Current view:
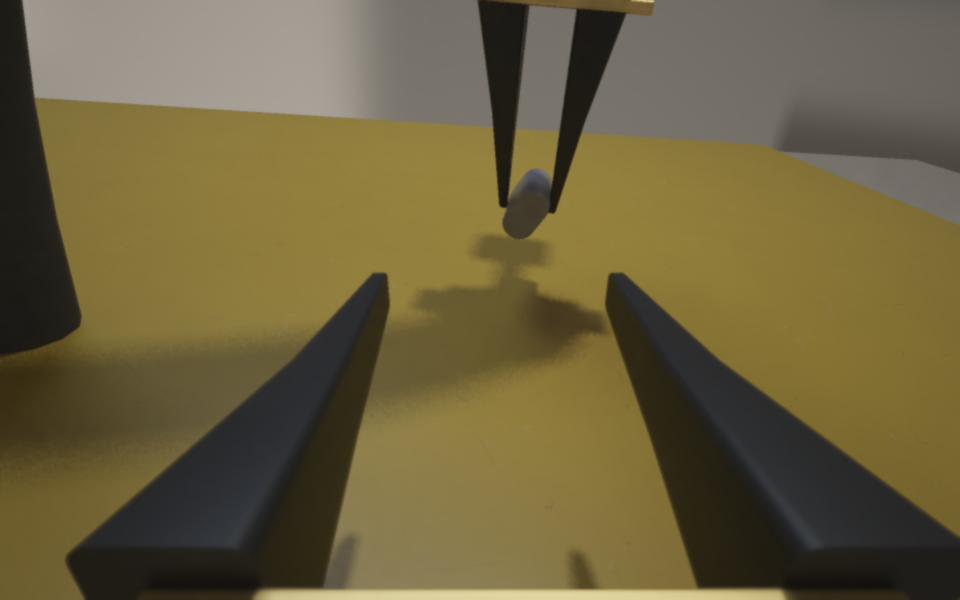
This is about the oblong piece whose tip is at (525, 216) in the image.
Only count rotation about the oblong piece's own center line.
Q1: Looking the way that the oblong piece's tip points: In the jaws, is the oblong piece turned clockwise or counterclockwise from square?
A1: counterclockwise
